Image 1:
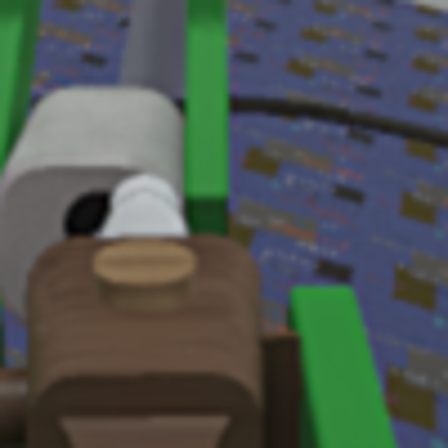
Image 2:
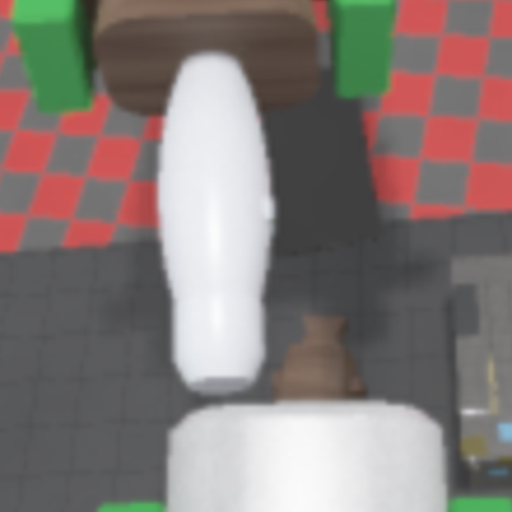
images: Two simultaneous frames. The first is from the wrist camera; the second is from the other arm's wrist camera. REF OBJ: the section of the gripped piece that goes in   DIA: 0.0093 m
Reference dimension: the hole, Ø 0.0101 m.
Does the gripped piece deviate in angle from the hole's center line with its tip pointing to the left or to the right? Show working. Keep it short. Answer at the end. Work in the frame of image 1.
Tip at (144, 199)
50 mm back along its center line: (145, 399)
If it were straight, that would be at (116, 398)
The difference has a component of 28.5 px to the right
At about 10.21 px/mm, that's 28.5 / 10.21 = 2.8 mm
Its rear end leans asin(2.8 / 50) = 3° that way, so its tip points to the left
=> Left

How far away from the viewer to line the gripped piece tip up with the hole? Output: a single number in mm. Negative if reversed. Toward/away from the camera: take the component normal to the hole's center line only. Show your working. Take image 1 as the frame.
Image 1: tip at (144, 199), hole at (100, 225)
Image 2: tip at (220, 384), hole at (286, 424)
Let g be the gap along the axis, d the offset away from image 1's camera, and s the offset to the right in image 1
s ≈ 5.6 mm
In image 1 it looks -4.8 mm out along the axis: 0.41 g + 0.91 d - 0.04 s = -4.8
In image 2 it looks 4.0 mm out along the axis: 0.97 g - 0.22 d - 0.04 s = 4.0
Solving: g = 2.9 mm, d = -6.3 mm
=> 6.3

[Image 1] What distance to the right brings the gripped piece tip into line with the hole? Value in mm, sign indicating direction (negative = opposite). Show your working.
Tip at (144, 199), hole at (100, 225)
Gap along the axis ≈ 3.0 mm
Pushed straight in, it lands at (145, 191)
Its miss has a component of 38.3 px to the right
Scale that way ≈ 6.84 px/mm
Offset = 38.3 / 6.84 = 5.6 mm
=> -5.6
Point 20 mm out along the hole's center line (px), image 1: (85, 290)
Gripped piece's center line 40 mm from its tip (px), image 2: (210, 52)
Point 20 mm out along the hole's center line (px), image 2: (286, 248)
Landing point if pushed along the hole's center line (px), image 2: (219, 413)
